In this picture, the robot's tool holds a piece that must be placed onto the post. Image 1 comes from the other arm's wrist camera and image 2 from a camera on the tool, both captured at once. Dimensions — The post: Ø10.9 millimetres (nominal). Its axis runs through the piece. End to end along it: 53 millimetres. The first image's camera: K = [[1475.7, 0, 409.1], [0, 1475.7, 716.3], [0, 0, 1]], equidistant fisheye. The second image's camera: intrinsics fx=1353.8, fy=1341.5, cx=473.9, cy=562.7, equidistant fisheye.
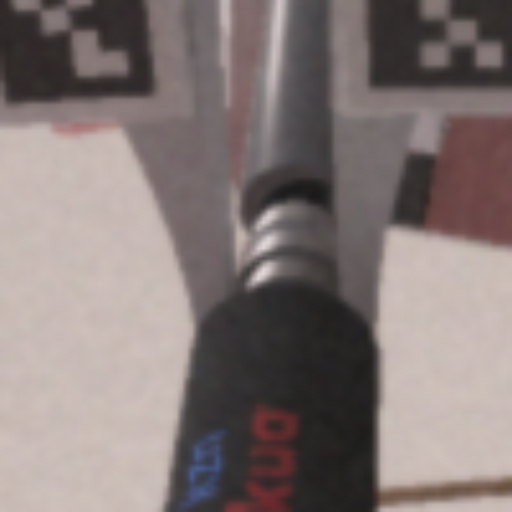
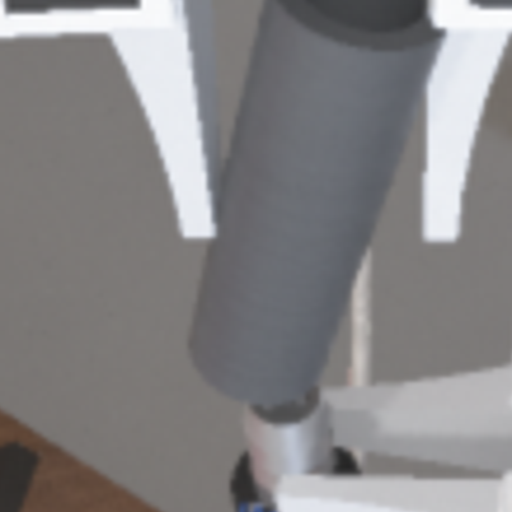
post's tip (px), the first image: (298, 237)
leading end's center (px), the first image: (312, 215)
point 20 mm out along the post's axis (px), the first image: (309, 137)
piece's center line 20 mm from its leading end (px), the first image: (325, 87)
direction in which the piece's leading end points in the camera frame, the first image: [-0.04, 0.92, -0.38]
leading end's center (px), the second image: (258, 349)
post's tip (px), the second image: (284, 396)
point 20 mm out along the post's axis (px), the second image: (270, 290)
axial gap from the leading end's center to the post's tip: 8 mm
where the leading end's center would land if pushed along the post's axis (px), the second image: (264, 388)
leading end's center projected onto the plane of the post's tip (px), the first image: (308, 258)
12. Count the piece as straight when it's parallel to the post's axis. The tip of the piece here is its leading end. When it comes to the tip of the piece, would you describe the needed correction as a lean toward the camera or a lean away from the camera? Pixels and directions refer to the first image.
Toward
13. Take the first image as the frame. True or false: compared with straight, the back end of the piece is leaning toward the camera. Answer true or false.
true
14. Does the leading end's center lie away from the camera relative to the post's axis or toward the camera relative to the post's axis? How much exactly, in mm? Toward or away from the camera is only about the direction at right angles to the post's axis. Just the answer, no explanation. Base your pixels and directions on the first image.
away, 2 mm
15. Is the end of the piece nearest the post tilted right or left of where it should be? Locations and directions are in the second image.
left
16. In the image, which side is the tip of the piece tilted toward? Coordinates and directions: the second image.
Left
